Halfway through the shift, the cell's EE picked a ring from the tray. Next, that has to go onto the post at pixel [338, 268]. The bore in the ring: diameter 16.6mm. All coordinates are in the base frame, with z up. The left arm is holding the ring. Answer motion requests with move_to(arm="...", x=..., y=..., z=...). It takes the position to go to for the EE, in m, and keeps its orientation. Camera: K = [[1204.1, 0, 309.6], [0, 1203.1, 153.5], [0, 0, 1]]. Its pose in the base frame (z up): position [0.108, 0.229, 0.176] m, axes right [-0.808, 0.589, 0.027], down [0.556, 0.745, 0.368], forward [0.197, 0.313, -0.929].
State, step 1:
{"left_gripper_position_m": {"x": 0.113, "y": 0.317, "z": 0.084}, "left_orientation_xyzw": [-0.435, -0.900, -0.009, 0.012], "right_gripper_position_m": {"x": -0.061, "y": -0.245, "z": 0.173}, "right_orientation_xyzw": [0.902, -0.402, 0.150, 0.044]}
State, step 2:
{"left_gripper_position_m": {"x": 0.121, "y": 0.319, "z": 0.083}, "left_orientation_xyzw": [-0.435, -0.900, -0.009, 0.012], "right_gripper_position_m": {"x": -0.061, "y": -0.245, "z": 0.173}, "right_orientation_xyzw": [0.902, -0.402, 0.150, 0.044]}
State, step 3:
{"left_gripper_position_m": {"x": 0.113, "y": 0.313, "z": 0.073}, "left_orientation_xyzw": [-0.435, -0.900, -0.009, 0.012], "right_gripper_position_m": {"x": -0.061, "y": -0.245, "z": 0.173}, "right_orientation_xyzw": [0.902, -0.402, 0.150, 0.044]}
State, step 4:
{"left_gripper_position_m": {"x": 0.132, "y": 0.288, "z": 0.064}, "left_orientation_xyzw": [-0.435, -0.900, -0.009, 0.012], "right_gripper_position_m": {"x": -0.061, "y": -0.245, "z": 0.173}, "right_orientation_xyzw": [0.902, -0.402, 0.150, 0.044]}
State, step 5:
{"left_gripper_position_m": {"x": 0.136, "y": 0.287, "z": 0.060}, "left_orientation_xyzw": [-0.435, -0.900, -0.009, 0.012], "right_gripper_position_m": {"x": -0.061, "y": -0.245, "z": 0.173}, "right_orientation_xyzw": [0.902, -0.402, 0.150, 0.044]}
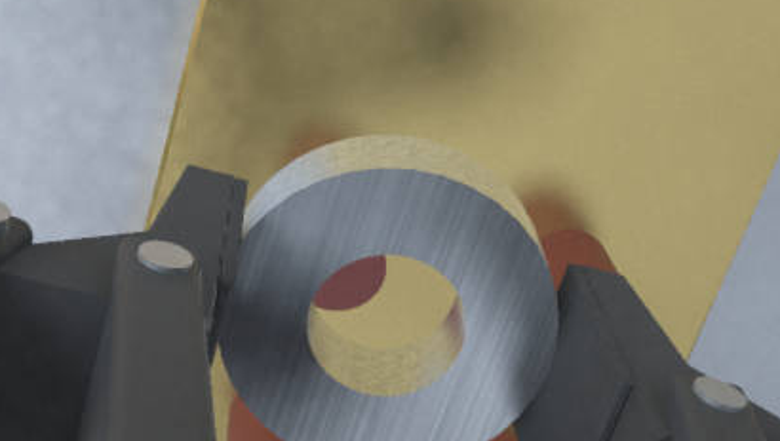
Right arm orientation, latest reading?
[0.902, -0.402, 0.150, 0.044]
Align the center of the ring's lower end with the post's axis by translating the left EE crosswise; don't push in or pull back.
move_to(arm="left", x=0.147, y=0.296, z=0.060)
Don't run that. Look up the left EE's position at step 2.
{"x": 0.121, "y": 0.319, "z": 0.083}
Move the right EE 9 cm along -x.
move_to(arm="right", x=-0.151, y=-0.245, z=0.173)
